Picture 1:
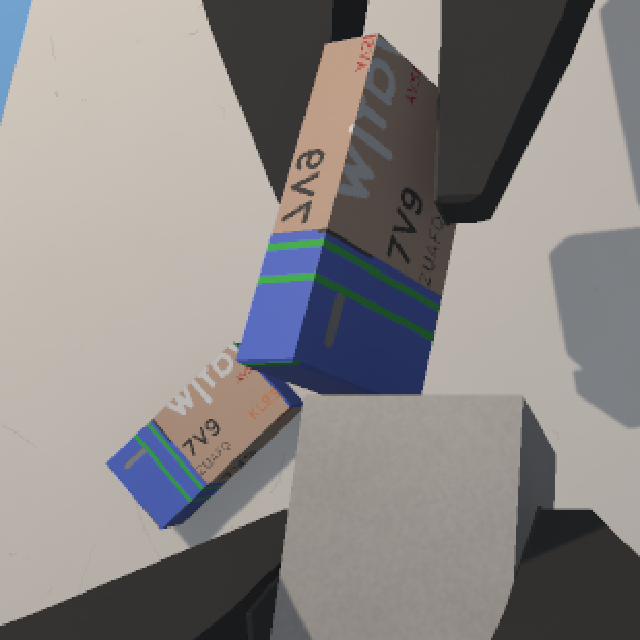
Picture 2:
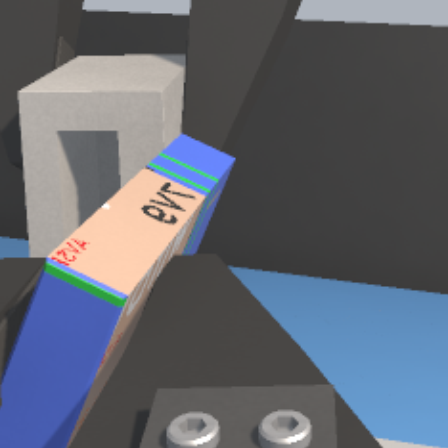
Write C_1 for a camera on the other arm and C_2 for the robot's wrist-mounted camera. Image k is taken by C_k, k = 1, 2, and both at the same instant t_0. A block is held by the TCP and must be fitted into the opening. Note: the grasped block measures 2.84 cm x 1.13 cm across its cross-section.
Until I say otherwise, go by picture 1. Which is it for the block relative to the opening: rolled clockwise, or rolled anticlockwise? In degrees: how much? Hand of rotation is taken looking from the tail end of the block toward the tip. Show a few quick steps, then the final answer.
Across its tip, its midline runs from (265, 363) to (389, 411)
Matched to the opening, that would run from (300, 365) to (359, 410)
So it's rolled about 24° clockwise
So: clockwise, 24°

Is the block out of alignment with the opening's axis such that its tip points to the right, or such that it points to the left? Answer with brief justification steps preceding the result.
Tip at (332, 389)
50 mm back along its center line: (399, 114)
If it were straight, that would be at (368, 113)
The difference has a component of 31.3 px to the right
At about 5.97 px/mm, that's 31.3 / 5.97 = 5.2 mm
Its tail end leans asin(5.2 / 50) = 6° that way, so its tip points to the left
So: left

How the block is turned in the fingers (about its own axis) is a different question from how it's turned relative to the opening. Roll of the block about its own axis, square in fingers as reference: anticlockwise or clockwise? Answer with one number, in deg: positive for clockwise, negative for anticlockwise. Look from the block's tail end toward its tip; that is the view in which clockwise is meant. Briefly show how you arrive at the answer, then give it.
Across its tip, its midline runs from (265, 363) to (389, 411)
Square in the fingers, that would run from (300, 365) to (359, 410)
So it's rolled about 24° clockwise
So: 24
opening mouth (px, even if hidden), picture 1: (456, 431)
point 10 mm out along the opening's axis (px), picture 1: (461, 368)
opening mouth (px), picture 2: (91, 201)
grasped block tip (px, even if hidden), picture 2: (182, 209)
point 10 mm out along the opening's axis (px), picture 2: (75, 220)
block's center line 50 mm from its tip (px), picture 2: (70, 345)
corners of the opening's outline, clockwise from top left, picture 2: (56, 130), (117, 130), (125, 270), (65, 270)
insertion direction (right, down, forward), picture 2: [0.03, -0.16, 0.99]
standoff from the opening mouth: 6.4 mm
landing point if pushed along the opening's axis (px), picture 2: (189, 197)
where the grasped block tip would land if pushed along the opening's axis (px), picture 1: (327, 430)

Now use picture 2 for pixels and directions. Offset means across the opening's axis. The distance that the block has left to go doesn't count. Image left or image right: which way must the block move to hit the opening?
Image left

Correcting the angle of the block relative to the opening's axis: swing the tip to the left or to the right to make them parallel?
left

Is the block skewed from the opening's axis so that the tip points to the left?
no
